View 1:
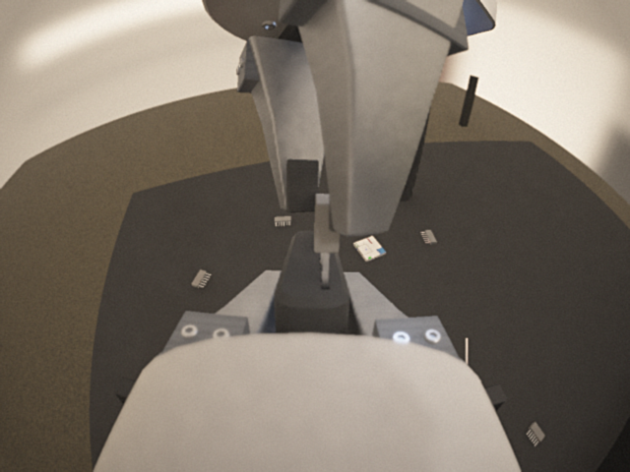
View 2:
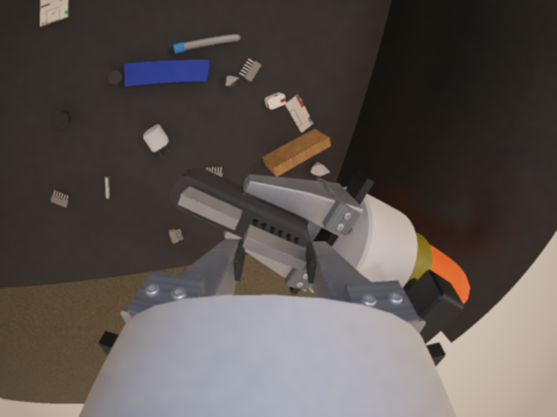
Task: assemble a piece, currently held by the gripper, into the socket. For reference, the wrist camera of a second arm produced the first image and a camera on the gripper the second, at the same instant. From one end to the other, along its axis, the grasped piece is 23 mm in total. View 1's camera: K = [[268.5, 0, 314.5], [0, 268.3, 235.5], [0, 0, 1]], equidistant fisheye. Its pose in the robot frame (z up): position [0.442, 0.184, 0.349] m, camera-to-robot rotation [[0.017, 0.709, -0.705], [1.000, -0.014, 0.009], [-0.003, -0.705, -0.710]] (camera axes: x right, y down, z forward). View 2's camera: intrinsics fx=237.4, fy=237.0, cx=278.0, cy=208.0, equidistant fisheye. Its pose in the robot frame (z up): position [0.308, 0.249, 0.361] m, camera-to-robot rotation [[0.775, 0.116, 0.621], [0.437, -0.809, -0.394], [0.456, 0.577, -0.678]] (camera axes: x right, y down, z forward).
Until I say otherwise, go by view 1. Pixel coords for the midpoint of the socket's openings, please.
(323, 271)
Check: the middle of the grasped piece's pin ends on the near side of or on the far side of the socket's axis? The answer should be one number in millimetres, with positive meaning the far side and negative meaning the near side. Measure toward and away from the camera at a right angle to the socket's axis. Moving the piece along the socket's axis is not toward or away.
0.1
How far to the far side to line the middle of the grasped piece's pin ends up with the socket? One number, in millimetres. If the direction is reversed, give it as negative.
-0.1
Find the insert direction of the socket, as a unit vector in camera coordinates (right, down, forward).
[-0.02, 0.97, 0.23]
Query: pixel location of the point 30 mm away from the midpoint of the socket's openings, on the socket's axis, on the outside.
(326, 176)
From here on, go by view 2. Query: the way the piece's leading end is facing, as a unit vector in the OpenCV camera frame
[0.01, -0.40, 0.92]
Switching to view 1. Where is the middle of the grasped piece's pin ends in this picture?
(323, 270)
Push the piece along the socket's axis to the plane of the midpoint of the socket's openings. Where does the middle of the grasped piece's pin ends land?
(323, 271)
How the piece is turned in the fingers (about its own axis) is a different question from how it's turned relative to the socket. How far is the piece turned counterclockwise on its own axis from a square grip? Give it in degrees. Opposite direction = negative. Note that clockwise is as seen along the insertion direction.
-25
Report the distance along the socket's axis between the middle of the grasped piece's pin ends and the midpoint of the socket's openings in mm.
0.2 mm
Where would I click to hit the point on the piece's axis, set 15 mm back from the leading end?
(324, 225)
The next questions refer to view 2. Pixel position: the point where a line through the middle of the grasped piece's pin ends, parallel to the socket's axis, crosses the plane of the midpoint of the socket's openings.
(276, 230)
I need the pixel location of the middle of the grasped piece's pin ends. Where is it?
(276, 231)
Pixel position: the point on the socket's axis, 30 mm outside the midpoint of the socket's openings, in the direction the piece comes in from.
(275, 263)
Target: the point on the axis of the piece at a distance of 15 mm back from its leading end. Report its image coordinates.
(275, 245)
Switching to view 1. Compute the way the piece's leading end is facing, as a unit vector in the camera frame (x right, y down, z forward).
[-0.02, 0.97, 0.23]
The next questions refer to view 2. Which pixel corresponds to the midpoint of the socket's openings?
(276, 230)
